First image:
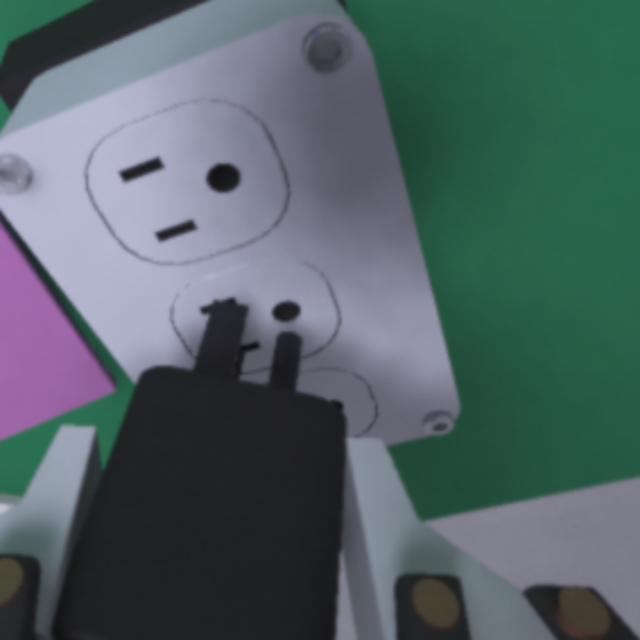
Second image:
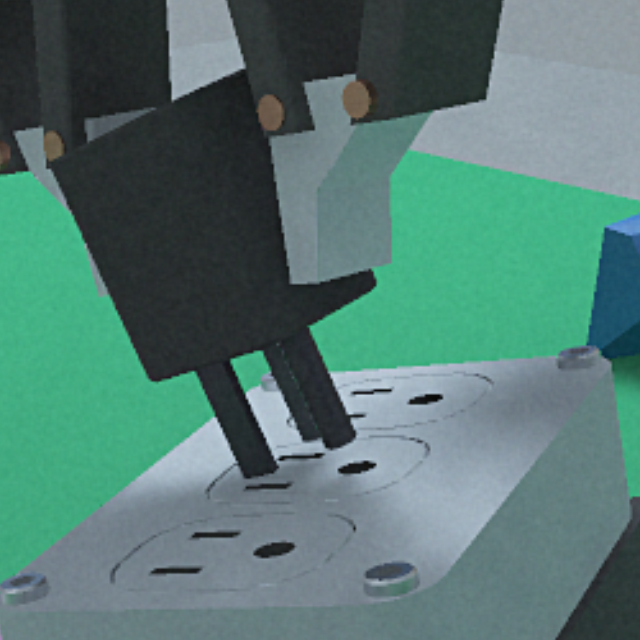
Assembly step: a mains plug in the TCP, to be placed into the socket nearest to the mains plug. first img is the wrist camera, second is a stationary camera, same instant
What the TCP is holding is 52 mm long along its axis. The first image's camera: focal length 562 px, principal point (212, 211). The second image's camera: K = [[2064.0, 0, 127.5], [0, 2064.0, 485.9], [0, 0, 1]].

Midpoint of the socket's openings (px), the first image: (256, 320)
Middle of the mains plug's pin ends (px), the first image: (257, 331)
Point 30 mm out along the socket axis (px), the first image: (274, 474)
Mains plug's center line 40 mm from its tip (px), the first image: (206, 574)
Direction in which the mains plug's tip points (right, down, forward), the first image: [0.23, -0.63, 0.74]
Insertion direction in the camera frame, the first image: [-0.02, -0.57, 0.82]
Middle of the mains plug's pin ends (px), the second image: (315, 451)
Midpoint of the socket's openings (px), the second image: (317, 469)
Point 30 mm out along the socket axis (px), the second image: (280, 263)
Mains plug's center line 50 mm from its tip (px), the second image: (166, 123)
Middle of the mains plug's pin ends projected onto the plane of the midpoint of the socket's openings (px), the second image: (318, 469)
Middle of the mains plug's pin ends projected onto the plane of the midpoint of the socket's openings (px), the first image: (256, 320)
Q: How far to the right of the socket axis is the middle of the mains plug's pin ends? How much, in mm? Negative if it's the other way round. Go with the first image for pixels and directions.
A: 0.0
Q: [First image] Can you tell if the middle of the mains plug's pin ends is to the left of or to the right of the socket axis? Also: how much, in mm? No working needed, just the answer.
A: 0.0 mm
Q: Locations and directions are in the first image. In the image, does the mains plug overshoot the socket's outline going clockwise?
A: Yes.
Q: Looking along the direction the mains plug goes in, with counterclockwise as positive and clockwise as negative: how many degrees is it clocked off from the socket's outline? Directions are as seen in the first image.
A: -23.1°
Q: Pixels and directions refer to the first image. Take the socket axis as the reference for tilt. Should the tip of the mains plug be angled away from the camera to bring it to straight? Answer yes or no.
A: yes
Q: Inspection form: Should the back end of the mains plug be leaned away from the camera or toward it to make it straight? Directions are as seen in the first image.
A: The back end should be leaned 3.7° toward the camera.
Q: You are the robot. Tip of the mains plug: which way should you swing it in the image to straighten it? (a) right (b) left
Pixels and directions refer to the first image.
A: b
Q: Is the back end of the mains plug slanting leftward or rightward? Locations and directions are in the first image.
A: It slants leftward.
